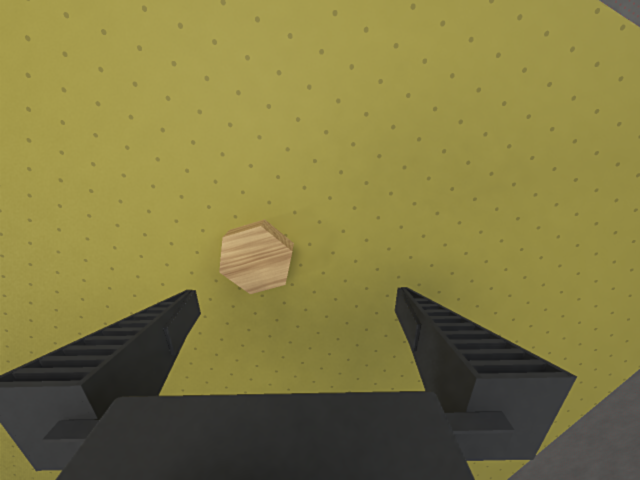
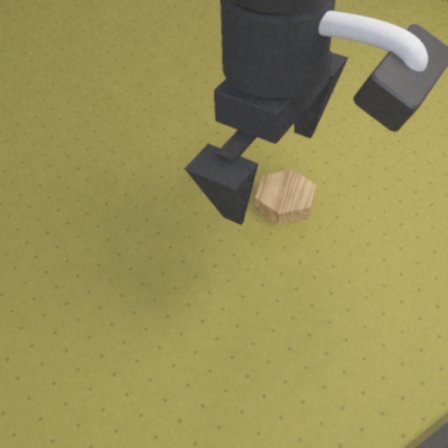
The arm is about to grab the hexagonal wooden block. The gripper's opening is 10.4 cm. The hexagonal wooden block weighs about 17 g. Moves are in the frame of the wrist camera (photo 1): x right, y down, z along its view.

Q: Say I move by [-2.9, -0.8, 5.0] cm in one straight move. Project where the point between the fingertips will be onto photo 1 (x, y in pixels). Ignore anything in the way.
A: [263, 273]

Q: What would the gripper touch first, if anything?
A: Nothing

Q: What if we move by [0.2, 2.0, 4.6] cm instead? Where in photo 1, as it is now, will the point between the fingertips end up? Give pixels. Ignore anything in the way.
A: [305, 313]

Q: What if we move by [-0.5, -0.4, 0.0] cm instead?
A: [288, 292]

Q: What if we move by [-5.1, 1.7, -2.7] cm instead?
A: [171, 356]

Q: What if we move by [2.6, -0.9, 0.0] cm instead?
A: [347, 283]
